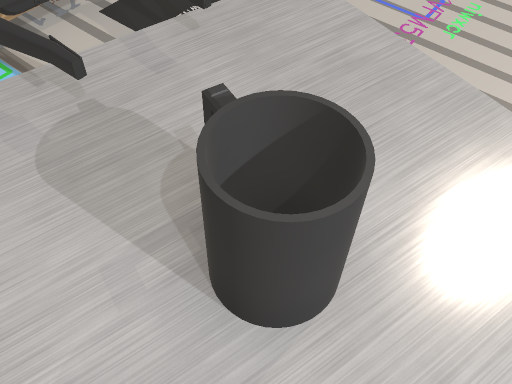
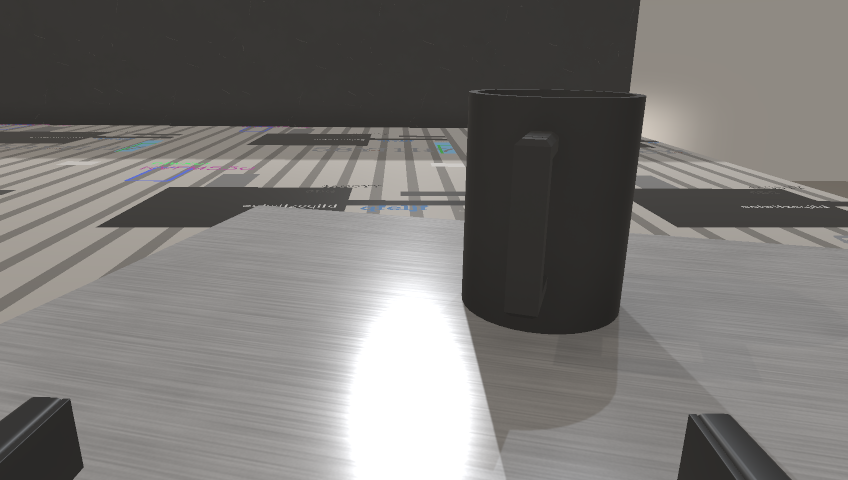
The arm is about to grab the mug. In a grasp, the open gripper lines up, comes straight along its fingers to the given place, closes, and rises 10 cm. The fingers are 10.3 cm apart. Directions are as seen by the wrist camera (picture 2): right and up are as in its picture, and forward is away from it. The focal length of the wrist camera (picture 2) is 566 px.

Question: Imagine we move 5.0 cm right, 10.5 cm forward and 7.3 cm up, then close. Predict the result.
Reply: It's held firmly, and lifts cleanly.

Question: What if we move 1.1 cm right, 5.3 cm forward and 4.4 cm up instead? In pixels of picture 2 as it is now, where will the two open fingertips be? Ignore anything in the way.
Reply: (243, 197) and (632, 204)

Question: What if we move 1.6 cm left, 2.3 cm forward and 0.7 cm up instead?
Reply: (70, 360) and (555, 371)

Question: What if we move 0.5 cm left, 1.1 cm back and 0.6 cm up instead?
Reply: (6, 419) and (683, 436)

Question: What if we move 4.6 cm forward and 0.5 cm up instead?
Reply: (189, 351) and (597, 360)

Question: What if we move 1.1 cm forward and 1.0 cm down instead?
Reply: (113, 463) and (654, 478)
